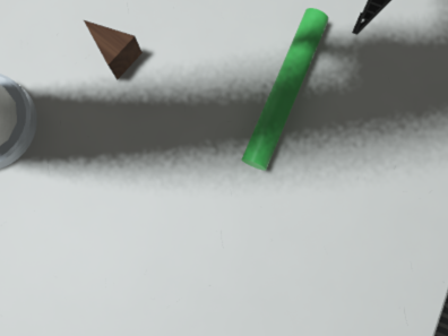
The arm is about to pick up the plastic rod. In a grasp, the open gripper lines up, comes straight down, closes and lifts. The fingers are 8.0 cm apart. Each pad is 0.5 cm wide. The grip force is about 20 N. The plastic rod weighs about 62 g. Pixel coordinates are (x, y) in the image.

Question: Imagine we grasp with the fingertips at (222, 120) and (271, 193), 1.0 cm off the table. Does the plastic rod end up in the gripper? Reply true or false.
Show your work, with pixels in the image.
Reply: Way in: clear.
The fingers overlap it by 1.4 cm from their tips.
They meet a corner or a slope.
That's too steep for friction to hold.
Answer: false
